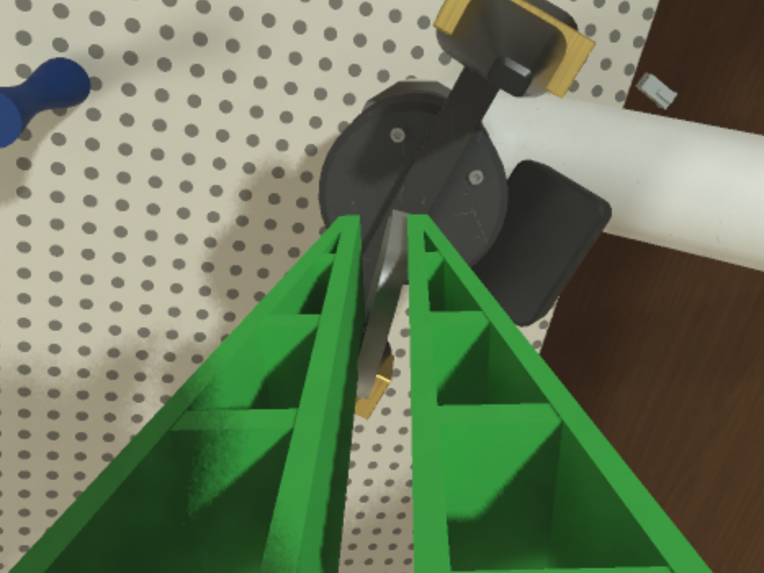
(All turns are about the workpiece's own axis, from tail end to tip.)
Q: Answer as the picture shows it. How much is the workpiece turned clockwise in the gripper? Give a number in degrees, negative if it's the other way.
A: 16
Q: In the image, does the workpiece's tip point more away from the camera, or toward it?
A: Away
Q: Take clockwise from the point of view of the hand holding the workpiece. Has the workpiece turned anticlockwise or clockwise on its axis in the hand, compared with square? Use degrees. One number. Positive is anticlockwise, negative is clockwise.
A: -16
